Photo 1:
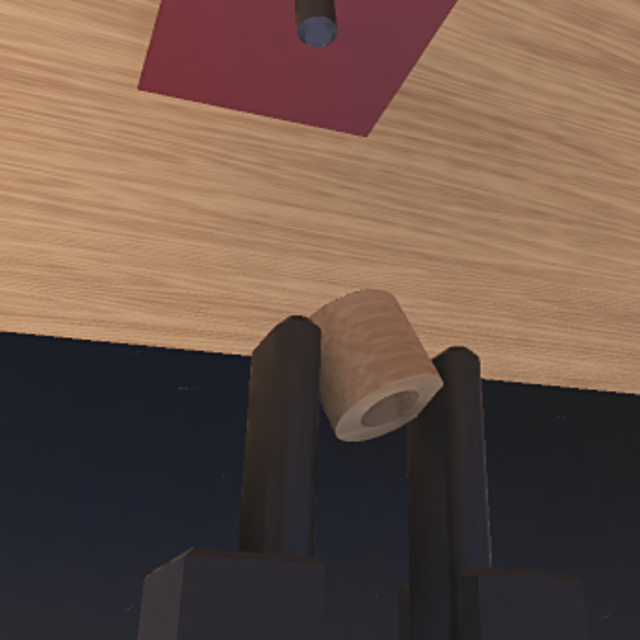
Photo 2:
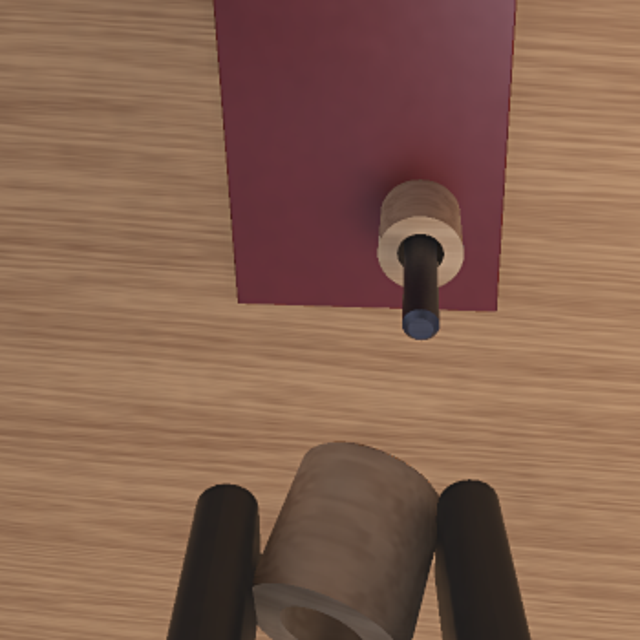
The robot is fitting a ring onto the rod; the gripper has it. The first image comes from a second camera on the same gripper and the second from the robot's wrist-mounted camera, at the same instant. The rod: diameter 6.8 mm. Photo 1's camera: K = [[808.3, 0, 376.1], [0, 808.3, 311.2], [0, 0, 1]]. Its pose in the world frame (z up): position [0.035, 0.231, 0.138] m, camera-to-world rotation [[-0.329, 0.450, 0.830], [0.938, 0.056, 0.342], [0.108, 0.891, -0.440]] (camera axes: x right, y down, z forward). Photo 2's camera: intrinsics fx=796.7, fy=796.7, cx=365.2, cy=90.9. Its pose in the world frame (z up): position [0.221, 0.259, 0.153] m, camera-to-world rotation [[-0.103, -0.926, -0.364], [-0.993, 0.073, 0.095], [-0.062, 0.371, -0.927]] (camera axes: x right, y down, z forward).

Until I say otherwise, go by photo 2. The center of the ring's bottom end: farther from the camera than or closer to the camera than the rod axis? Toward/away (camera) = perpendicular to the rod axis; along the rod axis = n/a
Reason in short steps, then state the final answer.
Photo 2: leading end at x=371, y=488, rod at x=420, y=329
Photo 1: leading end at x=346, y=324, rod at x=318, y=37
Let g be the gap along the axis, d the offset away from photo 2's camera, and s the offset to the right in photo 2
s ≈ -6.3 mm
In photo 2 it looks 18.1 mm out along the axis: 0.62 g + 0.78 d + 0.03 s = 18.1
In photo 1 it looks 42.9 mm out along the axis: 0.71 g - 0.64 d - 0.31 s = 42.9
Solving: g = 45.9 mm, d = -13.0 mm
=> closer

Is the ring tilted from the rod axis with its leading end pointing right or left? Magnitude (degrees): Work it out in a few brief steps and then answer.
Leading end at x=371, y=488
10 mm back along its center line: x=342, y=574
If it were straight, that would be at x=366, y=566
The difference has a component of 24.1 px left
At about 9.31 px/mm, that's 24.1 / 9.31 = 2.6 mm
Its rear end leans asin(2.6 / 10) = 15° that way, so its leading end points right
=> right, 15°

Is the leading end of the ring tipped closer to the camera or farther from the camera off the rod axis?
closer
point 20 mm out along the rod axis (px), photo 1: x=327, y=132
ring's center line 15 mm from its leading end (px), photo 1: x=387, y=403
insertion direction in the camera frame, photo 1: [-0.11, -0.89, 0.44]
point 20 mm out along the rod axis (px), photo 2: x=421, y=413
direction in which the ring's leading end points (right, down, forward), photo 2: [0.32, -0.54, 0.78]
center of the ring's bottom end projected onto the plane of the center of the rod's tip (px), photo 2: x=386, y=264
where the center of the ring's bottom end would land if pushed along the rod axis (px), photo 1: x=323, y=97
